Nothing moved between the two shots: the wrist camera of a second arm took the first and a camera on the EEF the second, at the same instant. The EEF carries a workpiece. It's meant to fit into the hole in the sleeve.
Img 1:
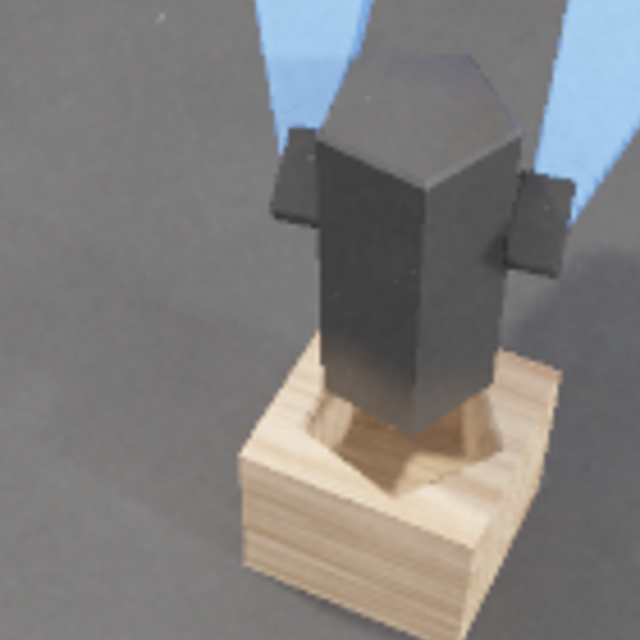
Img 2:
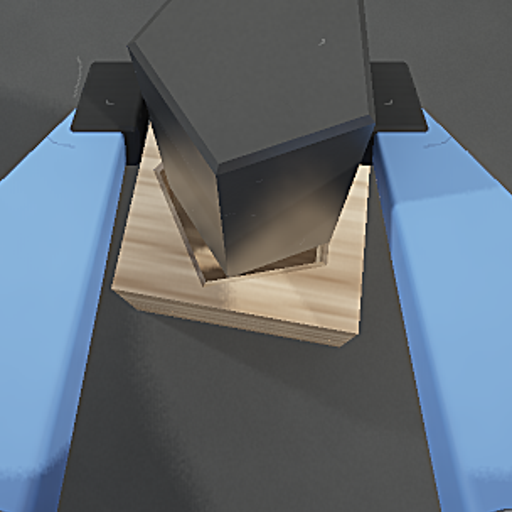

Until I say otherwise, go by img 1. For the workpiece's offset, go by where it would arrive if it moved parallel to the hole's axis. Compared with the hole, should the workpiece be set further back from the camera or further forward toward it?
Further forward
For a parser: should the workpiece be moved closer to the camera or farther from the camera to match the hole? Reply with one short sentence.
It should be moved closer to the camera.
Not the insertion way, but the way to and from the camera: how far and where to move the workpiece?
2.9 mm closer to the camera
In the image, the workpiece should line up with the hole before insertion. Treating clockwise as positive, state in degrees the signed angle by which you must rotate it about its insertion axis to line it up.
+9°
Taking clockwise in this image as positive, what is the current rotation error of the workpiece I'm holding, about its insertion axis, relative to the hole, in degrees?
-9°
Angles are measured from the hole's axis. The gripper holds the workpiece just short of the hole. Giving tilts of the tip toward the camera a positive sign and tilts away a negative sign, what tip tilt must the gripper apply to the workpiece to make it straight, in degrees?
+2°
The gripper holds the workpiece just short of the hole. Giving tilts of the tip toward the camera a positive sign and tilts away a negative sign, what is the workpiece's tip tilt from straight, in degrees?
-2°
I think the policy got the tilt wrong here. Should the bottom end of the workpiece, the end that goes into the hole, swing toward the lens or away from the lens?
toward
